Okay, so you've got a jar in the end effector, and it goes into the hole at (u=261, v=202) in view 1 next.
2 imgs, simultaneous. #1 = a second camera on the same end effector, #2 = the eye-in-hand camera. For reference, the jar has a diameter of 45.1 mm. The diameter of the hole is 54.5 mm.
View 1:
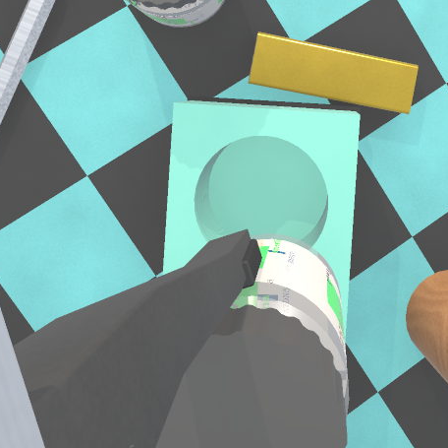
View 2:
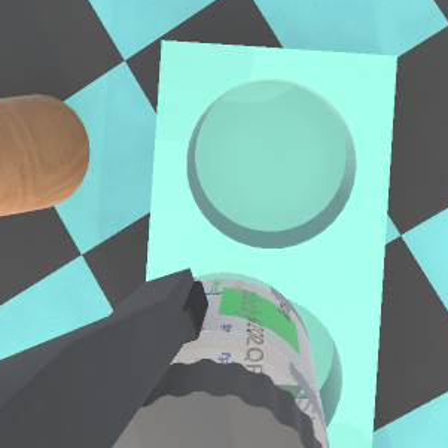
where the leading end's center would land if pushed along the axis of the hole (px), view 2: (231, 307)
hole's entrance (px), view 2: (257, 378)
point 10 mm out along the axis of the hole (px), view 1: (257, 209)

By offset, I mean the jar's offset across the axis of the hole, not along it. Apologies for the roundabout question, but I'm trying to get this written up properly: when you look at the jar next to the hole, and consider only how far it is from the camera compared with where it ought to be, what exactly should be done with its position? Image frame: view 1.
Move it closer to the camera

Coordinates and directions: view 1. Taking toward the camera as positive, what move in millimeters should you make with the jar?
19 mm

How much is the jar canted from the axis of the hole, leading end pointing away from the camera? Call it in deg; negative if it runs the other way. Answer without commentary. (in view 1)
0
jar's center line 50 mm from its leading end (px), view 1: (249, 396)
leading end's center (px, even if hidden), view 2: (224, 357)
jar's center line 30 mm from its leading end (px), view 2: (215, 417)
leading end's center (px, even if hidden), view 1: (272, 300)
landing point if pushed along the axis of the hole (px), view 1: (281, 259)
